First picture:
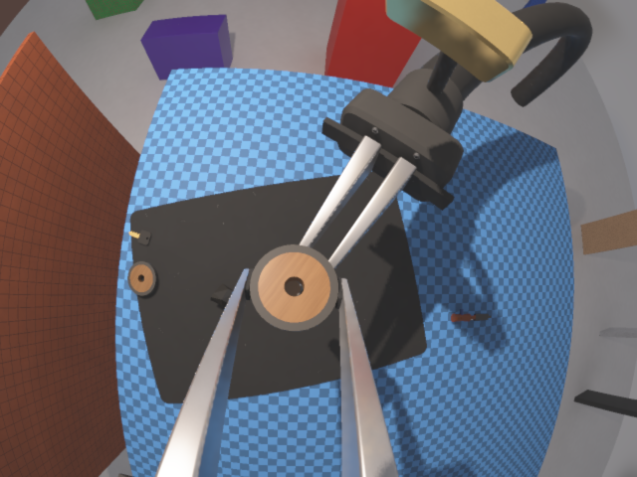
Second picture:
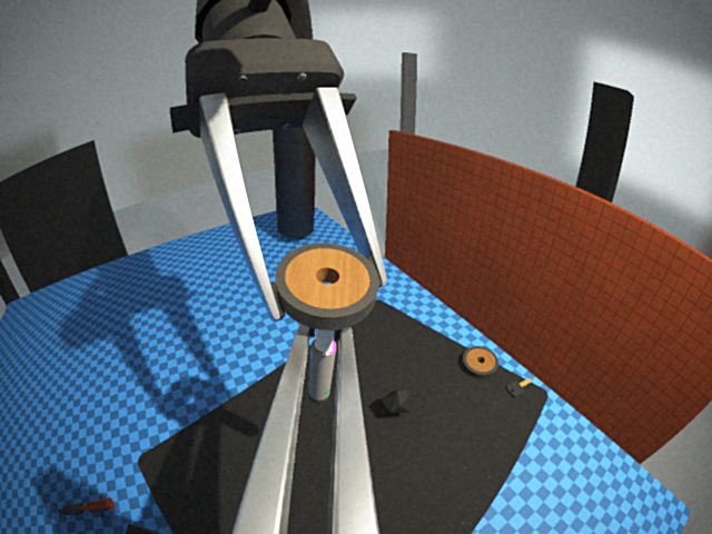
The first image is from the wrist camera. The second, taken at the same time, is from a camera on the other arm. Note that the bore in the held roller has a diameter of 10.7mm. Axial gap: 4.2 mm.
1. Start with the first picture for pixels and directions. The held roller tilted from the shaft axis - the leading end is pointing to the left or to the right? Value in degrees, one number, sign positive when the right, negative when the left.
-4.6
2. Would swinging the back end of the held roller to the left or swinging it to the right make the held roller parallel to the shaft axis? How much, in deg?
4.6° left
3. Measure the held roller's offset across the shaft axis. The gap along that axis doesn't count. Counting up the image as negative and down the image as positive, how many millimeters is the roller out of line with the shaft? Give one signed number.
+1 mm
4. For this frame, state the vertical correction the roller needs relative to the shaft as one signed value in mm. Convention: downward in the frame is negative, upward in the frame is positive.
+1 mm
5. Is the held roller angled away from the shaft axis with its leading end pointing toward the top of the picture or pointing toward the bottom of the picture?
down
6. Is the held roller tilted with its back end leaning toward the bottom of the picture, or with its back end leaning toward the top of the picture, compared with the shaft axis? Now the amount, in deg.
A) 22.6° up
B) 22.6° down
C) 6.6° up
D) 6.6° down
C
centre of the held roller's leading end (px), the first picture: [293, 289]
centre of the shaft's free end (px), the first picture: [292, 288]
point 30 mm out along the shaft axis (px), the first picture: [287, 283]
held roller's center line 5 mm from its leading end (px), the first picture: [294, 288]
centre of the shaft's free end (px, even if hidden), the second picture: [328, 297]
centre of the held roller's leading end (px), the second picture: [326, 290]
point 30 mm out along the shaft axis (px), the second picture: [335, 243]
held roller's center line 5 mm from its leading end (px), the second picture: [326, 283]
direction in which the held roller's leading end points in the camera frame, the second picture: [-0.14, 0.73, 0.67]
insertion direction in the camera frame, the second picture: [-0.14, 0.82, 0.56]
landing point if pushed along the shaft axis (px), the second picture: [325, 297]
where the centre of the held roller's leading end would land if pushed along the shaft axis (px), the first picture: [294, 290]
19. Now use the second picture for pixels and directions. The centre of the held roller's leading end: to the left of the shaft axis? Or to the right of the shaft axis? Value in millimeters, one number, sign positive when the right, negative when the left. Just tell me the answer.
-2
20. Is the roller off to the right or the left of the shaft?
It's off to the left.
